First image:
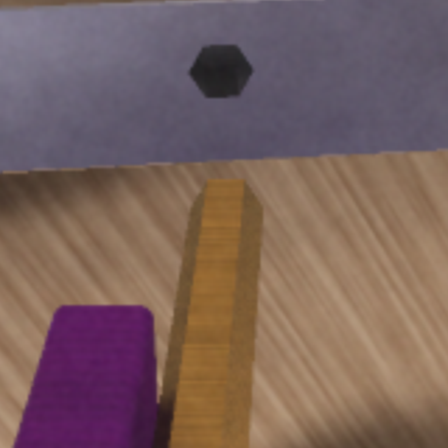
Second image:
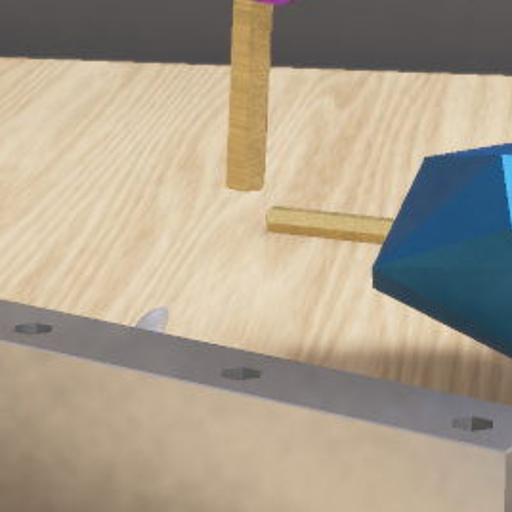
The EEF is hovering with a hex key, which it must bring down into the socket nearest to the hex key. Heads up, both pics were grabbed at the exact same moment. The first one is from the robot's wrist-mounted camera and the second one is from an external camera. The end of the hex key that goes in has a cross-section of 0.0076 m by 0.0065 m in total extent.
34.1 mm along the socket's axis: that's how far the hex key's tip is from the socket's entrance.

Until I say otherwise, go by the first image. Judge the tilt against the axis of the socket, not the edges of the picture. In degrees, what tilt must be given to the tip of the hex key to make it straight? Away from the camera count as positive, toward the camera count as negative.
-3°
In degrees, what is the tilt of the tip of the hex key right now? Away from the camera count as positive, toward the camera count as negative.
+3°
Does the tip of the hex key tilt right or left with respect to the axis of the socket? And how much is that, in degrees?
right, 4°
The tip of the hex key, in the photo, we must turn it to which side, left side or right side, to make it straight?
left
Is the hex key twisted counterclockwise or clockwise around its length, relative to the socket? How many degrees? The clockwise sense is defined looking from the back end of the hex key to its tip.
clockwise, 1°
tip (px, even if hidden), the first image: [227, 205]
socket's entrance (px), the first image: [221, 71]
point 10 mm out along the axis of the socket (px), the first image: [223, 106]
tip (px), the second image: [245, 186]
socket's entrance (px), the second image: [240, 373]
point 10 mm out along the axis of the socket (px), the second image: [241, 319]
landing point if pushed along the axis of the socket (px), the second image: [241, 373]
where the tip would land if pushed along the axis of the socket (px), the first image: [219, 71]
